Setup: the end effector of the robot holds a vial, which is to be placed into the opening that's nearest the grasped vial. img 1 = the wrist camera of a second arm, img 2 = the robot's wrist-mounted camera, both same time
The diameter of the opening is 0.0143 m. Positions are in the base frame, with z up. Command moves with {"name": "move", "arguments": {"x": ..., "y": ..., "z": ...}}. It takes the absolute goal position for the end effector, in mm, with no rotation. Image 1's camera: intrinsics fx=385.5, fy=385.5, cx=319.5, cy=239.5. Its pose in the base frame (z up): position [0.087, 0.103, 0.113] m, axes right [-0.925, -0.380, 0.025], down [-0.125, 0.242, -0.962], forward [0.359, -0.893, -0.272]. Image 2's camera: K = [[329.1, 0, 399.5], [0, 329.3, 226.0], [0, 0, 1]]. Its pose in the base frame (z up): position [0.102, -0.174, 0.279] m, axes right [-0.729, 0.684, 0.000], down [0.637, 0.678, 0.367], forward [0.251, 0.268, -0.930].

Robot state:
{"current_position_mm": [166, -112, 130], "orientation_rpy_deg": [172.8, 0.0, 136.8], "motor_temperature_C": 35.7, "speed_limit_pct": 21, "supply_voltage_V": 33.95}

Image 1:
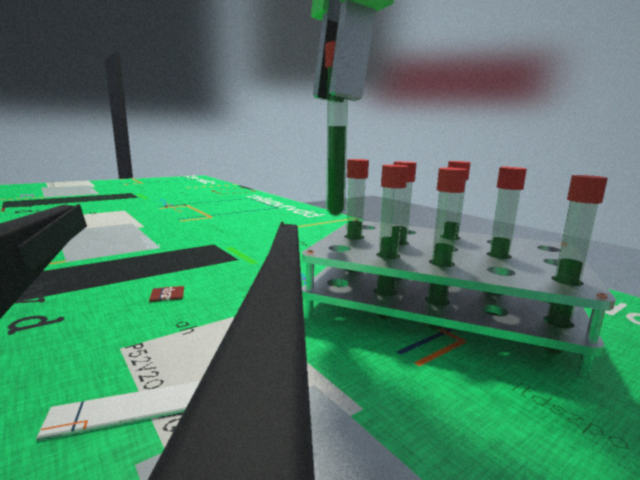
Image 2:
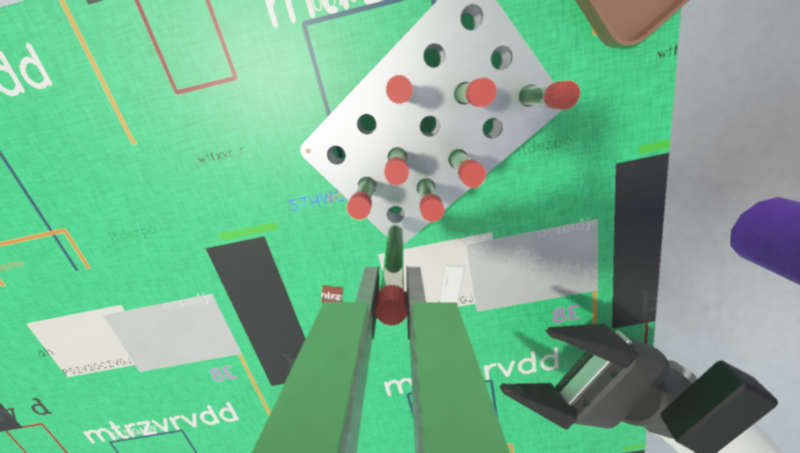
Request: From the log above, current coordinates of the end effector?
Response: [166, -112, 130]
